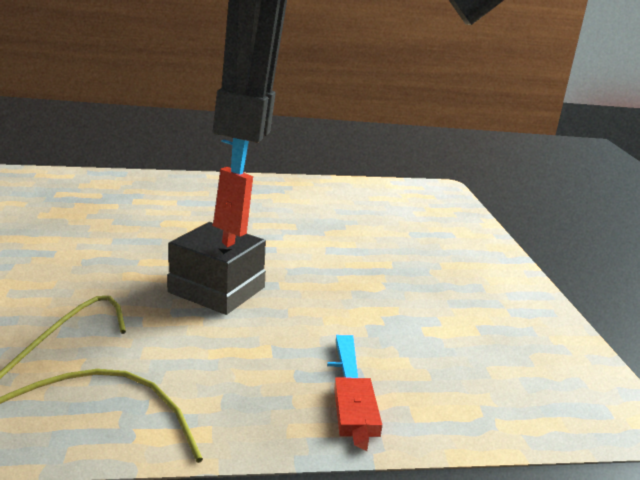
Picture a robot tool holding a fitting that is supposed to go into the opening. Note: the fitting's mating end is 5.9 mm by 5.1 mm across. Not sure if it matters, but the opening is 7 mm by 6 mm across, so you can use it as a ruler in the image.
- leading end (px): (227, 244)
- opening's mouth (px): (224, 250)
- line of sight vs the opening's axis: 63°
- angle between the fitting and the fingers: 0°
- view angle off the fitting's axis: 65°
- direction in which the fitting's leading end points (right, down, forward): [-0.17, 0.90, 0.39]
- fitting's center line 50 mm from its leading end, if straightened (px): (230, 141)
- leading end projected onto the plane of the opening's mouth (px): (227, 251)
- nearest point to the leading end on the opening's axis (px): (224, 243)
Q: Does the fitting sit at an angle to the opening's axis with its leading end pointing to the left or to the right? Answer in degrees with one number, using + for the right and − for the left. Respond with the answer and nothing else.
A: -5
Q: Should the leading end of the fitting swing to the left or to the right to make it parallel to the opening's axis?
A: right
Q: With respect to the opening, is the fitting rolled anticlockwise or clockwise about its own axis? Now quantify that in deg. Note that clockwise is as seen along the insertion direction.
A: Hard to tell from this view: probably between 26° clockwise and 11° anticlockwise. A closer look or another angle would help.
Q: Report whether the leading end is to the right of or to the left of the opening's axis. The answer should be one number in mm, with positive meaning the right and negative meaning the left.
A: 1.5
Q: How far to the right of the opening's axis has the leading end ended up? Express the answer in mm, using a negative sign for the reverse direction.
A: 1.5
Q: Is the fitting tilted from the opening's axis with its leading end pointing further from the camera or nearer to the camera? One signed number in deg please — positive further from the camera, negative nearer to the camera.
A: -1
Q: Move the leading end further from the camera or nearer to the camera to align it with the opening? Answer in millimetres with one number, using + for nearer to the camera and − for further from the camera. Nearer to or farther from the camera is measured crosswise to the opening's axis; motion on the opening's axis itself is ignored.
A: -0.7
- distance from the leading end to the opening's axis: 1.6 mm
